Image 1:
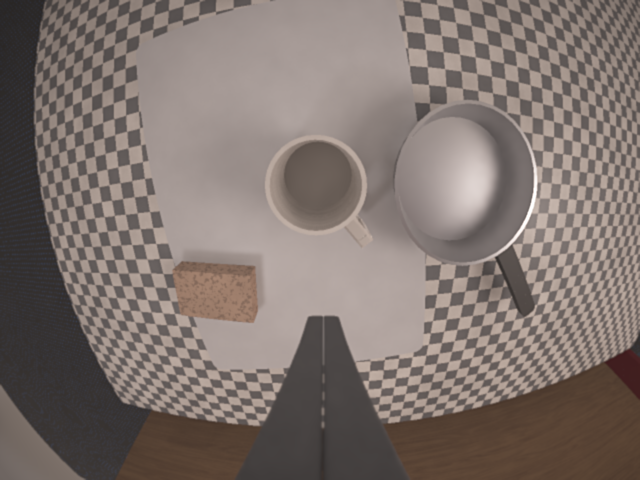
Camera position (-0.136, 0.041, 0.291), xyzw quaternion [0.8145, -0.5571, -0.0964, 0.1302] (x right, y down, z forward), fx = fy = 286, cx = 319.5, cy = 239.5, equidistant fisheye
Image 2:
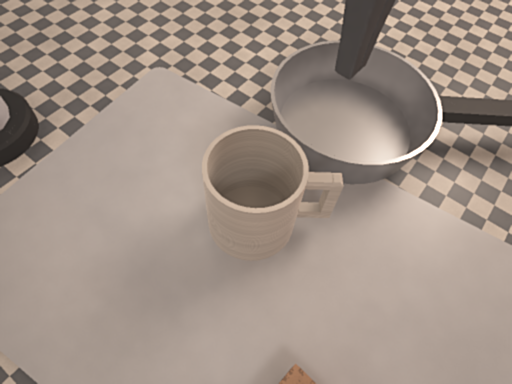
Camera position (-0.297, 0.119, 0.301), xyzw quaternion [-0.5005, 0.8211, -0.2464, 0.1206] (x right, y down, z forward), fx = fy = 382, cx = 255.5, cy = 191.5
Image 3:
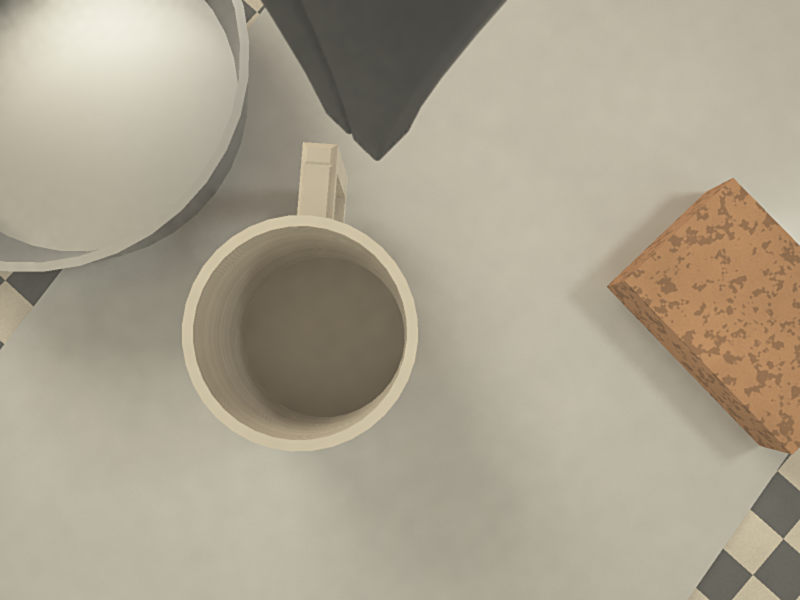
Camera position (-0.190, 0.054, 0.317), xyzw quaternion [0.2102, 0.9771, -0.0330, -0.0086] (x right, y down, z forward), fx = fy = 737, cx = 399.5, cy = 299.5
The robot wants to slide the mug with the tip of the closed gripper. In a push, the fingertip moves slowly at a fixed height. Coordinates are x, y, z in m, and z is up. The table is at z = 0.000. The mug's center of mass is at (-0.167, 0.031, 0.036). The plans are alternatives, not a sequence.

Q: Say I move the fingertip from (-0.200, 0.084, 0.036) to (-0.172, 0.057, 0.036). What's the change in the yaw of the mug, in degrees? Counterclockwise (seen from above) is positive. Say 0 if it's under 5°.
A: -17

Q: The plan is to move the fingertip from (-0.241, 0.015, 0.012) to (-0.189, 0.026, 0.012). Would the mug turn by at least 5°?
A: No
